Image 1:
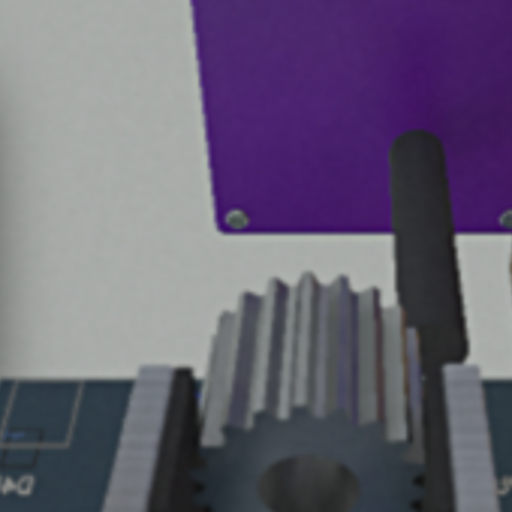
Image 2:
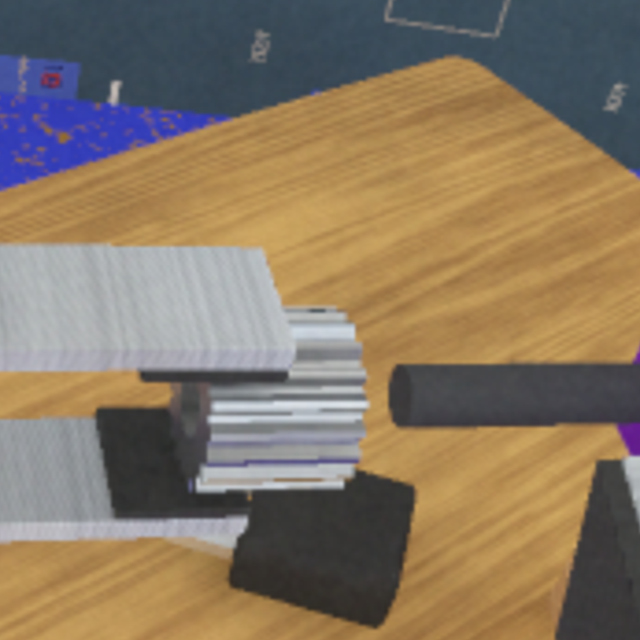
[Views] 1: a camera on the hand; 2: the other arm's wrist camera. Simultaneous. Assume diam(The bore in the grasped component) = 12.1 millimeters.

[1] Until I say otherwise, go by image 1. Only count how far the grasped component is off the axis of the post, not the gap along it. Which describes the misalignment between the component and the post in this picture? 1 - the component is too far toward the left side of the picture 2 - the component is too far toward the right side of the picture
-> 1
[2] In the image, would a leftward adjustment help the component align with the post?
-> No
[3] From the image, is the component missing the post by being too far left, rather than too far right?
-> Yes
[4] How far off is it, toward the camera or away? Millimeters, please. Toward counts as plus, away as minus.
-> +19 mm
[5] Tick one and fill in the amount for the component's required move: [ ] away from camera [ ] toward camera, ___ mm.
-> Away from camera, 19 mm
